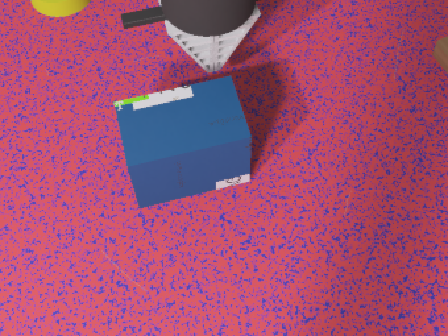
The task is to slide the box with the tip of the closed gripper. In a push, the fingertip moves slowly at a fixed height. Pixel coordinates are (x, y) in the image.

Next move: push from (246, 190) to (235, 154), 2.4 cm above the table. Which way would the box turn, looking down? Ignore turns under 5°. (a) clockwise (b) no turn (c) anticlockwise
c

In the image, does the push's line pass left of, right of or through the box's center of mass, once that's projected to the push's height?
Right of it

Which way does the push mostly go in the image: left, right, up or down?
up
